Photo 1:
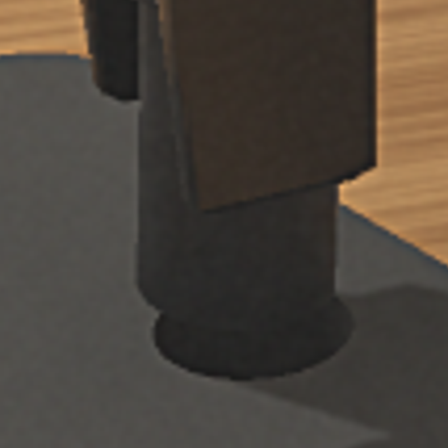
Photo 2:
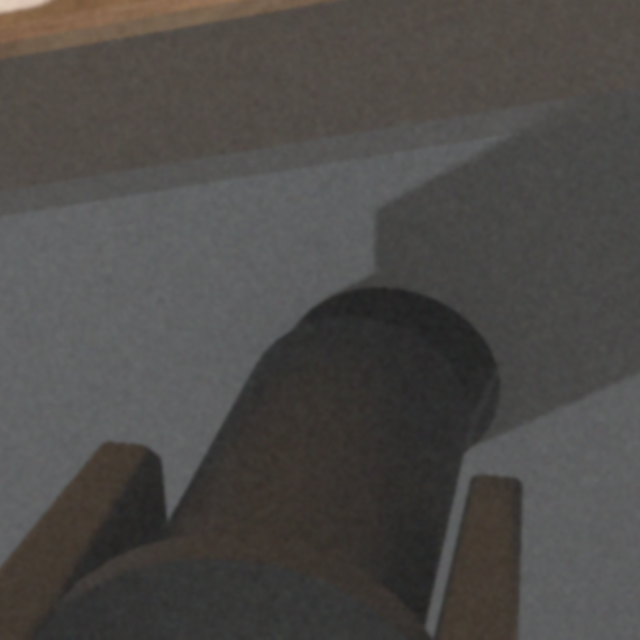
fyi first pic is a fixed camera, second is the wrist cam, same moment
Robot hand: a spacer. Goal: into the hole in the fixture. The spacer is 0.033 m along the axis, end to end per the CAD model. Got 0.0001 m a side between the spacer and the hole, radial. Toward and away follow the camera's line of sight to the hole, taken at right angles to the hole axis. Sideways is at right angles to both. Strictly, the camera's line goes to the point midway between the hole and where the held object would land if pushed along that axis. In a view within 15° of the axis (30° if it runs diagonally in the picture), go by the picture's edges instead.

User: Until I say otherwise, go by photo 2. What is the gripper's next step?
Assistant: Swing the spacer's rear end 5.3 degrees away from the viewer, pivoting on its tip. Shift the spacer 1.5 mm to the right and 1.1 mm toward the viewer. Then push it straight in.
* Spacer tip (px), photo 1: (235, 281)
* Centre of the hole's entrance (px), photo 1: (252, 328)
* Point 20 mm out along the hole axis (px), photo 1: (237, 124)
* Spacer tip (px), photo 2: (357, 416)
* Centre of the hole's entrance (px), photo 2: (390, 382)
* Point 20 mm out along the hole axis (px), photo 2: (328, 559)
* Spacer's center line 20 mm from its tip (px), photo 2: (292, 586)
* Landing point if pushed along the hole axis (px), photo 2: (368, 387)
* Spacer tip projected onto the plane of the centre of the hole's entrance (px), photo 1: (238, 320)
